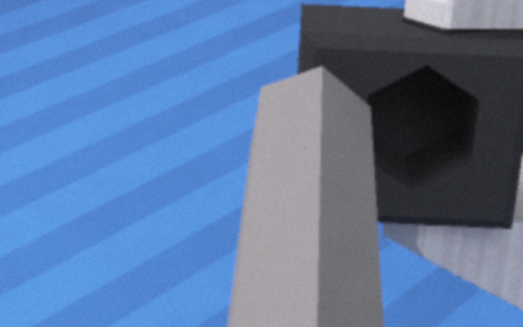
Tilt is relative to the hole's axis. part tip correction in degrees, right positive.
-3
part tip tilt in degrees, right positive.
3
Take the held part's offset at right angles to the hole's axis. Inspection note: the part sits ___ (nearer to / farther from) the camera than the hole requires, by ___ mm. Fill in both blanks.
Nearer to, 5.7 mm
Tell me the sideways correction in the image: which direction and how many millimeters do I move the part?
Right, 15.9 mm
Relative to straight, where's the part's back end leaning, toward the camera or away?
It's leaning away from the camera.
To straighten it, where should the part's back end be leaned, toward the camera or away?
It should be leaned toward the camera.
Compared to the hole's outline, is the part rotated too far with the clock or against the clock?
with
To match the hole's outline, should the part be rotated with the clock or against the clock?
against
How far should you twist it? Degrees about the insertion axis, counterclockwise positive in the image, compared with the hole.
+7
